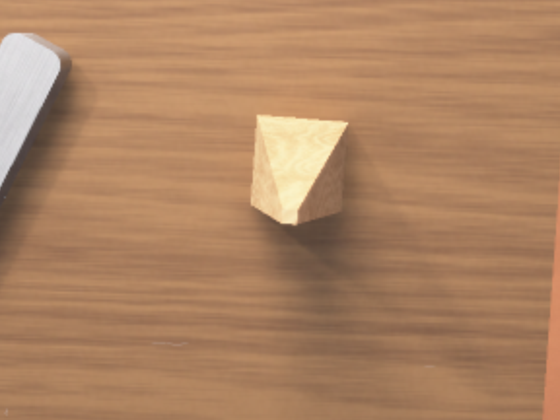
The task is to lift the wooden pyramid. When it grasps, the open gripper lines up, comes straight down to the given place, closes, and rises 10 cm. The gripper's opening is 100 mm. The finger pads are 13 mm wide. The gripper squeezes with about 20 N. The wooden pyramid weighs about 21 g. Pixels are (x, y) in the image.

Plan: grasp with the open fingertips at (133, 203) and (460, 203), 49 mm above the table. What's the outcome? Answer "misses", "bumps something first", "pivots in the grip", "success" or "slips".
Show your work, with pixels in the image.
Way in: clear.
The fingers overlap it by 32 mm from their tips.
Width at the pads: 15 mm
Once gripped, the pads press on it about 10° from head-on.
Weight: about 21 g
Center of mass: (297, 175), 2 mm horizontally from the middle of where it's gripped
The pads can hold that.
Answer: success
